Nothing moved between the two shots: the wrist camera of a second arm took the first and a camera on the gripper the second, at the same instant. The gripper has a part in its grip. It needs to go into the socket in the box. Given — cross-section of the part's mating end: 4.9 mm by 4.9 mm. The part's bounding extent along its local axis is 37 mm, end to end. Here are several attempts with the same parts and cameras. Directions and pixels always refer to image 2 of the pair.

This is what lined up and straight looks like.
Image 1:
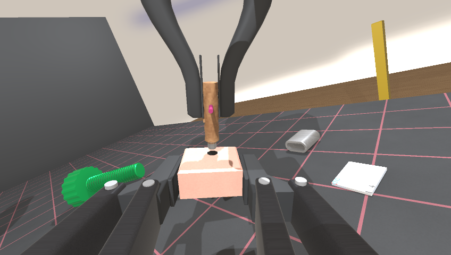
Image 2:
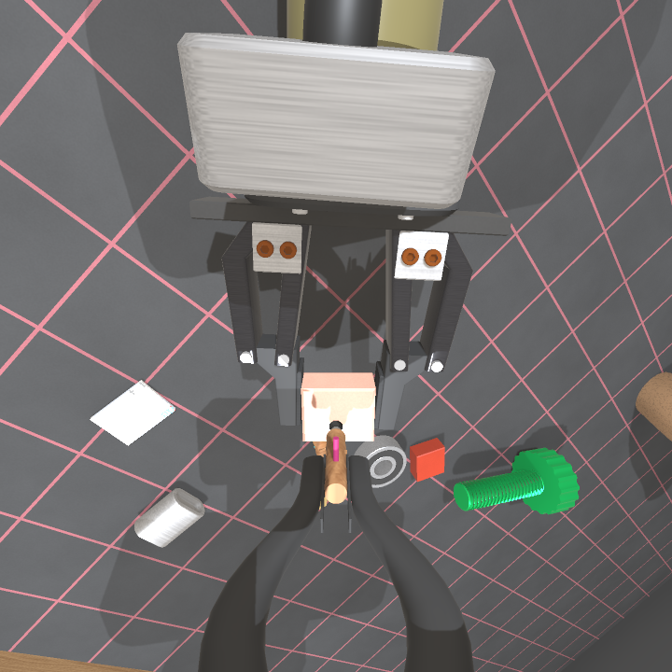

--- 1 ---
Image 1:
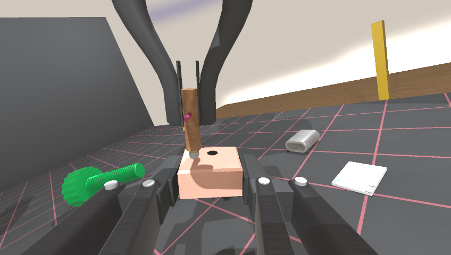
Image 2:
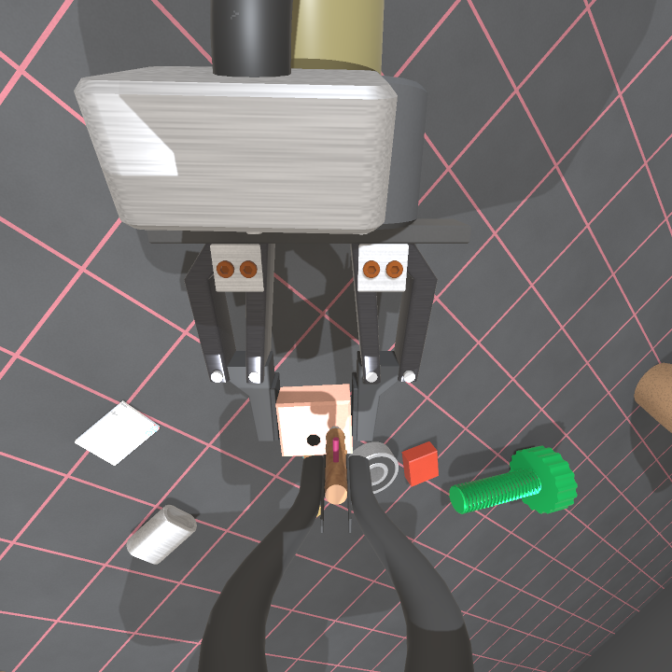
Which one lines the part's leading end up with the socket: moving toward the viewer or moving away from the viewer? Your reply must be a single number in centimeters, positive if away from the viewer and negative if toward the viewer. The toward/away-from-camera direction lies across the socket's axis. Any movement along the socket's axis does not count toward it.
+0.62

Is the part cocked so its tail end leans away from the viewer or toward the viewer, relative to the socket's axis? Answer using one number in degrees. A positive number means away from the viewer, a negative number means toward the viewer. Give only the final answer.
+1

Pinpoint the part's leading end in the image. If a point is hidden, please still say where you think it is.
(335, 429)

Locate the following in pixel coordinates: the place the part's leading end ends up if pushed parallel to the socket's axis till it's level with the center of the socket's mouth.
(335, 429)

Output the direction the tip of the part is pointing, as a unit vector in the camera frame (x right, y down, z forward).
[-0.01, -0.37, 0.93]
